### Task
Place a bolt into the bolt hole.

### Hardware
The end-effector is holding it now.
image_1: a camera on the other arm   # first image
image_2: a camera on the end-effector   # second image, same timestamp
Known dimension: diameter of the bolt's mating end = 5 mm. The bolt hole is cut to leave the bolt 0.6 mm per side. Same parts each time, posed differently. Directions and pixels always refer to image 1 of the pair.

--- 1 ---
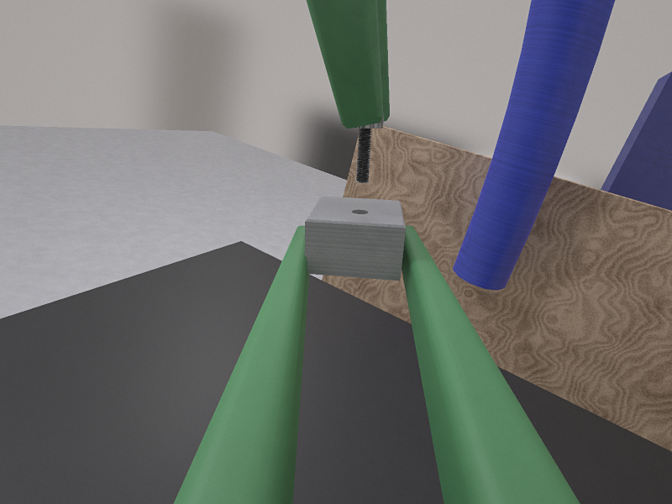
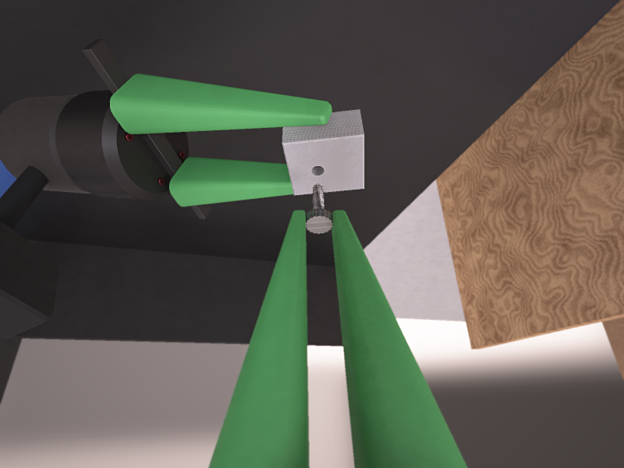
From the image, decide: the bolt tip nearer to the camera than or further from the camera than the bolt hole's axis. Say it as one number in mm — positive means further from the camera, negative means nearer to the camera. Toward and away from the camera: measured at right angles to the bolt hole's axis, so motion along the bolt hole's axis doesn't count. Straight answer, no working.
0

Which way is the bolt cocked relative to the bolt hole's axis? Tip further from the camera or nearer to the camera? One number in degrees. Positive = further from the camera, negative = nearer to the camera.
0
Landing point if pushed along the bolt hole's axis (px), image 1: [360, 212]
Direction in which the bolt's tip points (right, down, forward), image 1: [-0.03, 0.93, 0.37]

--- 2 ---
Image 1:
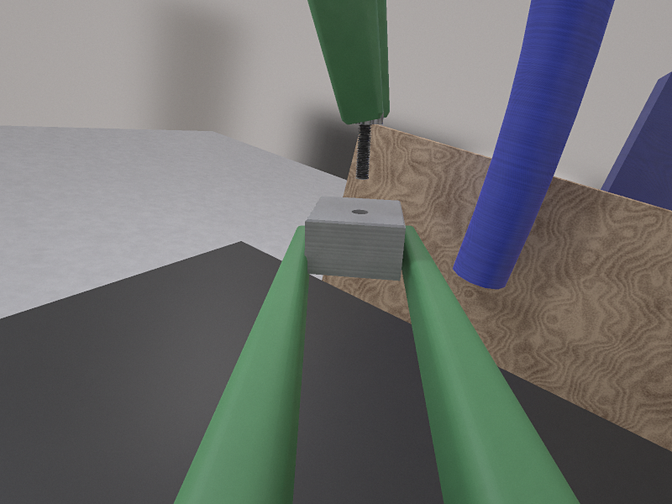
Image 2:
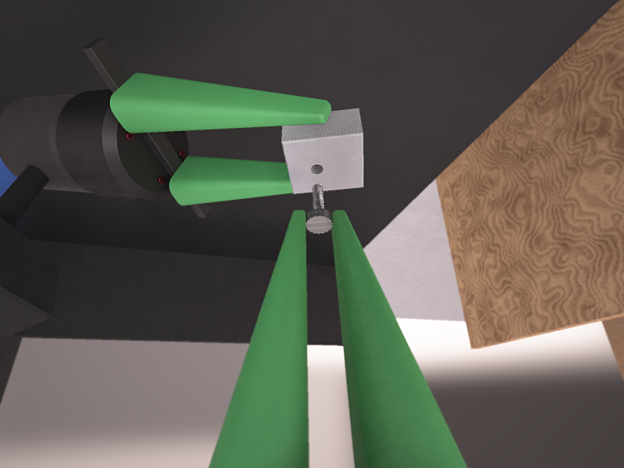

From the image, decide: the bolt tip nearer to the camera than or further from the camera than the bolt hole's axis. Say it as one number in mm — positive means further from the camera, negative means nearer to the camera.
0

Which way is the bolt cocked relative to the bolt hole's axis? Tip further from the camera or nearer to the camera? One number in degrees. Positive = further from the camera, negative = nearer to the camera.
0
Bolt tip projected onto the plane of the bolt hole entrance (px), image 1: [360, 211]
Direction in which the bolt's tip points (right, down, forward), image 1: [-0.03, 0.93, 0.36]
